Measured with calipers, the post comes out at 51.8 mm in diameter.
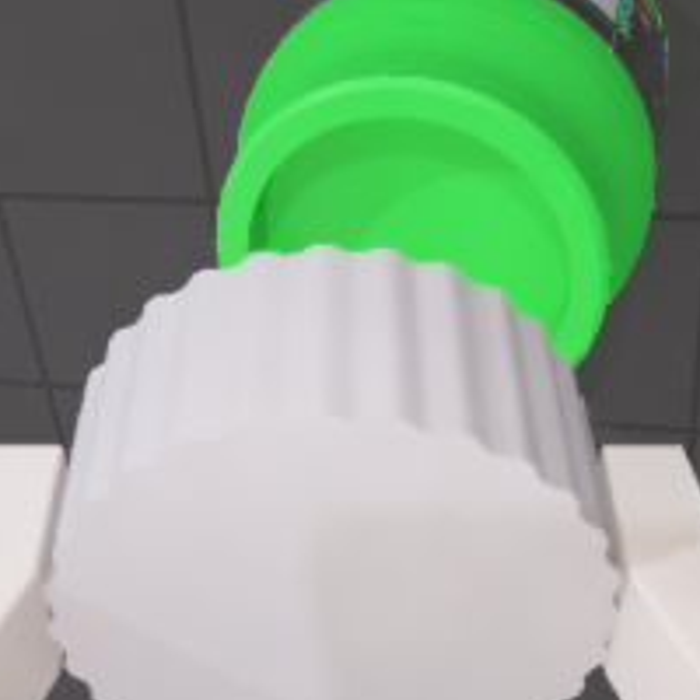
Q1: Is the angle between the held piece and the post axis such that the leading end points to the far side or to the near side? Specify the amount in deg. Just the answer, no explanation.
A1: 2 degrees to the near side
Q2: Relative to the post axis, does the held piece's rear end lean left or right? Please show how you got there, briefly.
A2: Leading end at [333, 452]
20 mm back along its center line: [333, 587]
If it were straight, that would be at [285, 569]
The difference has a component of 50.9 px right
At about 9.67 px/mm, that's 50.9 / 9.67 = 5.3 mm
Its rear end leans asin(5.3 / 20) = 15° that way, so its leading end points left
Answer: right
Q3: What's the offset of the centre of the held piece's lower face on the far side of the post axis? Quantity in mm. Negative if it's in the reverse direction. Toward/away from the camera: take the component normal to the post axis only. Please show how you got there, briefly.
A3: Leading end at [333, 452], post at [404, 273]
Gap along the axis ≈ 29.8 mm
Pushed straight on, it lands at [388, 316]
Its miss has a component of 46.7 px to the far side
Scale that way ≈ 6.46 px/mm
Offset = 46.7 / 6.46 = 7.2 mm
Answer: 7.2
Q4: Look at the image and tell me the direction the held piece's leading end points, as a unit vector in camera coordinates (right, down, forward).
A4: [0.00, -0.70, 0.72]
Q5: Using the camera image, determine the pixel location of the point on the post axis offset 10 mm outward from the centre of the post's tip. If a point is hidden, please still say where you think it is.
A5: [388, 313]
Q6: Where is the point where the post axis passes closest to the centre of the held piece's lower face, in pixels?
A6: [350, 406]
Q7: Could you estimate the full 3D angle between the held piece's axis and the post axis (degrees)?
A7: 15
